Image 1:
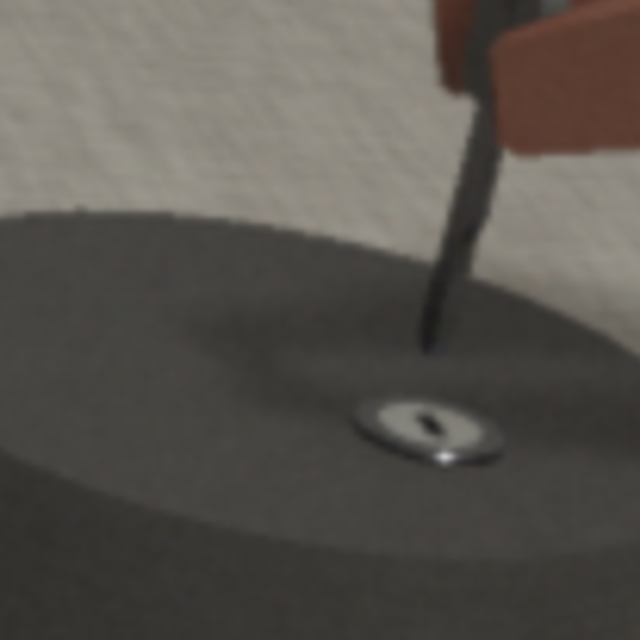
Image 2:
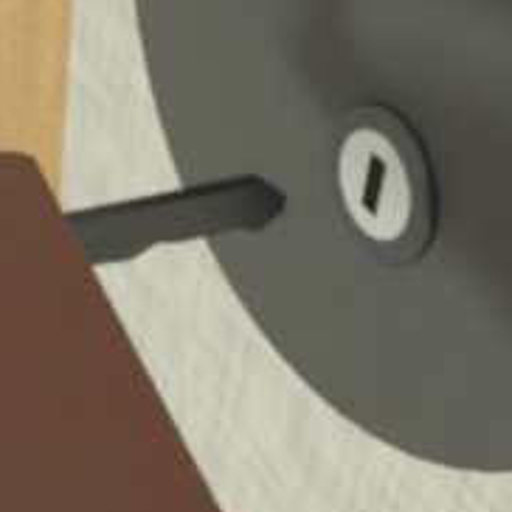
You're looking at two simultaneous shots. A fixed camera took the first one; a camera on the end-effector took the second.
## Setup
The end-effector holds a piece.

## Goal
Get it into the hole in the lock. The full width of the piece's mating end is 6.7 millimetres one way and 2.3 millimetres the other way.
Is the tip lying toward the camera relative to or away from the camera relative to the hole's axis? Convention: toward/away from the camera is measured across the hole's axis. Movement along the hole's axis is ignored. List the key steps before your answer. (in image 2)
Image 2: tip at (280, 198), hole at (373, 184)
Image 1: tip at (432, 353), hole at (430, 425)
Let g be the gap along the axis, d the offset away from image 2's camera, and s the offset downward in image 2
s ≈ -0.7 mm
In image 2 it looks 10.1 mm out along the axis: 0.84 g + 0.55 d = 10.1
In image 1 it looks 8.7 mm out along the axis: 0.93 g - 0.31 d - 0.16 s = 8.7
Solving: g = 10.2 mm, d = 2.8 mm
Answer: away
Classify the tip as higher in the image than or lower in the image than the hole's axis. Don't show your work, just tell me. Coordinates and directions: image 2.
higher
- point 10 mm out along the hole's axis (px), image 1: (449, 351)
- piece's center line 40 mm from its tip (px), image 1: (513, 44)
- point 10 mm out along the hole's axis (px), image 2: (296, 201)
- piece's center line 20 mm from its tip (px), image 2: (118, 232)
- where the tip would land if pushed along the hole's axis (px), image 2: (357, 181)
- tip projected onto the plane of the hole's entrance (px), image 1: (412, 428)
